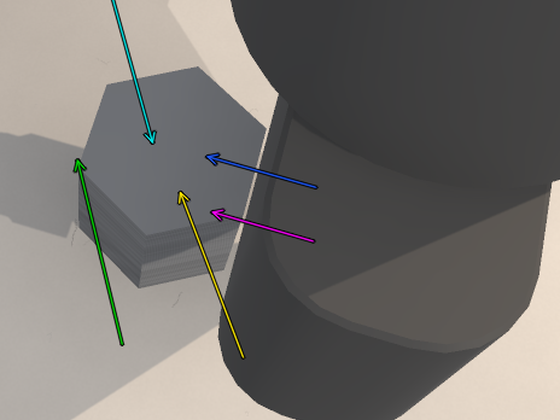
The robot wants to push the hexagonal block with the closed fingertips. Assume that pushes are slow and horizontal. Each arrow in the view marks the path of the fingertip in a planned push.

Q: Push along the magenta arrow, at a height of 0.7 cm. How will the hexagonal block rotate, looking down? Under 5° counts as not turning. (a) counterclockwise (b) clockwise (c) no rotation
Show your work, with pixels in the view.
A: The push goes from (313, 241) to (212, 212).
In the view, it goes mostly left.
The center of mass is at (167, 180). Projected to the push's height, it's at (164, 199).
The push's line passes through the center of mass.
Pushing left, through the center of mass, slides it with almost no turn.
Answer: c
